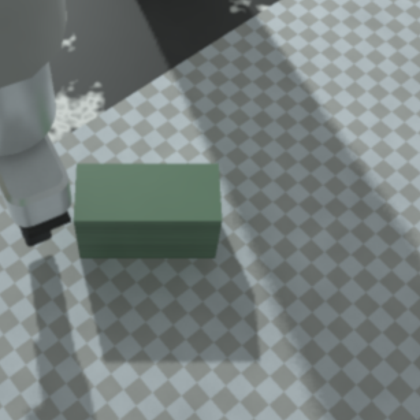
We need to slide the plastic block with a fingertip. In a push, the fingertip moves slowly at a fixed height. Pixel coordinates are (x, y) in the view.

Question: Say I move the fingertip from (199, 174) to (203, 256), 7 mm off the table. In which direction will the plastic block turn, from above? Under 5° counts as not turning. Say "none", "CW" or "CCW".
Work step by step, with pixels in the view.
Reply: In the view, it goes mostly down.
The center of mass is at (147, 212). Projected to the push's height, it's at (147, 226).
The push's line passes right of the center of mass.
Pushing down, right of the center of mass, turns it clockwise.
Answer: CW
